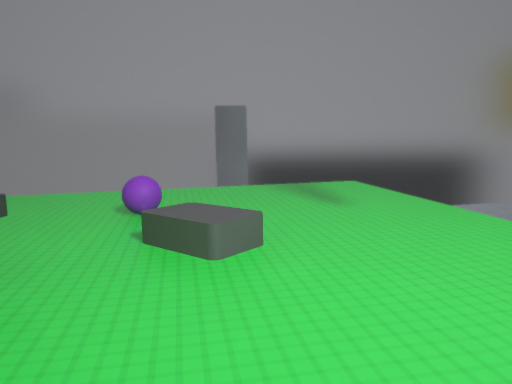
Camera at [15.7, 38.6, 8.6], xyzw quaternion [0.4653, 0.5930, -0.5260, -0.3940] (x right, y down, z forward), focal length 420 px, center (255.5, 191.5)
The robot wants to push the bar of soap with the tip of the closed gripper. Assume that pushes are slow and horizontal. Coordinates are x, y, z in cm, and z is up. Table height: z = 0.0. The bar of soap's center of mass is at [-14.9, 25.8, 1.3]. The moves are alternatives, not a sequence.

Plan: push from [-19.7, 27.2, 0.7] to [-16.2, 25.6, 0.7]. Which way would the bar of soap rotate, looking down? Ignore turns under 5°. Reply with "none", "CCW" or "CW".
CCW

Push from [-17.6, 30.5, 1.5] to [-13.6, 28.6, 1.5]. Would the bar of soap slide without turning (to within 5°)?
No.
